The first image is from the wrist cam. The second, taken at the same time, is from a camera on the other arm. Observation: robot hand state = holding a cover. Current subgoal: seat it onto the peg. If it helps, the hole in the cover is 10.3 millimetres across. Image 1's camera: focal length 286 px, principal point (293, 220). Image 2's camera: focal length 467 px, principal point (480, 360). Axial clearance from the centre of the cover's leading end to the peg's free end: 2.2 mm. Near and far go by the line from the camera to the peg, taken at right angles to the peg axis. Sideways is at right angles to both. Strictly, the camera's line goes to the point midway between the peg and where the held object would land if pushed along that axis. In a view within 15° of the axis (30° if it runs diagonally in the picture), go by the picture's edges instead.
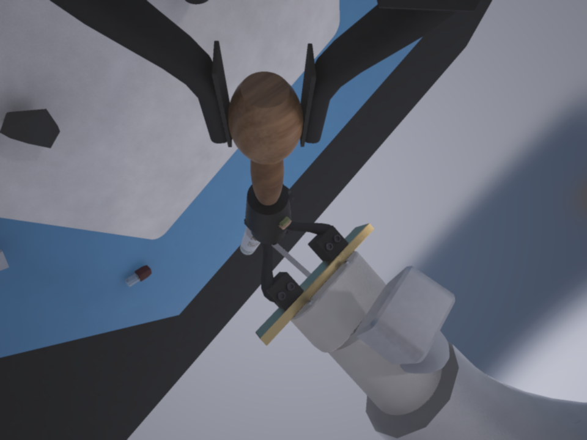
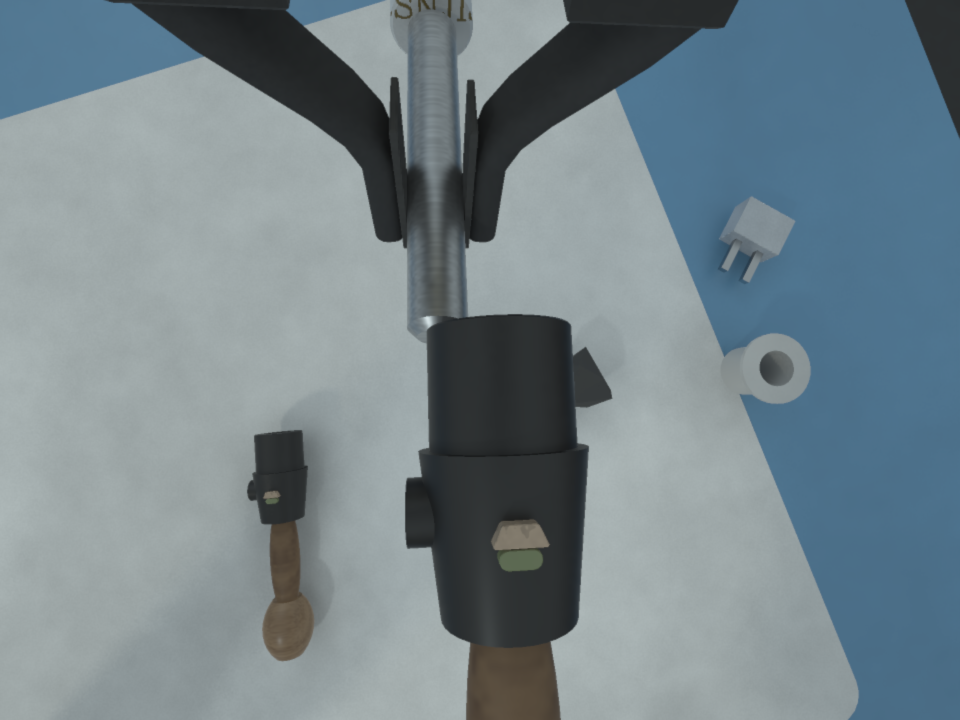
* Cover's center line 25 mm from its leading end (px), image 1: (268, 208)
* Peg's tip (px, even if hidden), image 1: (268, 207)
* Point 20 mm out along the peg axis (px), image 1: (273, 196)
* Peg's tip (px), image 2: (438, 337)
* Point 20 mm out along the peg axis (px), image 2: (440, 465)
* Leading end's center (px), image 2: (498, 328)
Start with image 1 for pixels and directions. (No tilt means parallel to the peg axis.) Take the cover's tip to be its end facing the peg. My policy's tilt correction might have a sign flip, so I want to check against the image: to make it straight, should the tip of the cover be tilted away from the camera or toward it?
The tip should be tilted away from the camera.
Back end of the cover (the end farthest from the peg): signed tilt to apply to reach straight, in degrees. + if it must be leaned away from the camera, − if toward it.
-4°
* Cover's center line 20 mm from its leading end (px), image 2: (503, 472)
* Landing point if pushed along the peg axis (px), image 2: (497, 313)
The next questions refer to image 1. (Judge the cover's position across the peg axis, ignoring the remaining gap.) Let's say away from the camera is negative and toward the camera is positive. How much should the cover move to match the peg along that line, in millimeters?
-10.8 mm
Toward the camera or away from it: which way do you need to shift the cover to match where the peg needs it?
Away
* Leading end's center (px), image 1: (268, 227)
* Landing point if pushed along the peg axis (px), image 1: (268, 228)
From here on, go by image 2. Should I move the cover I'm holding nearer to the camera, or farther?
I should move it farther.
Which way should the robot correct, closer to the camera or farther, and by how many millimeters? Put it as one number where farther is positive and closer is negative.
+8.4 mm
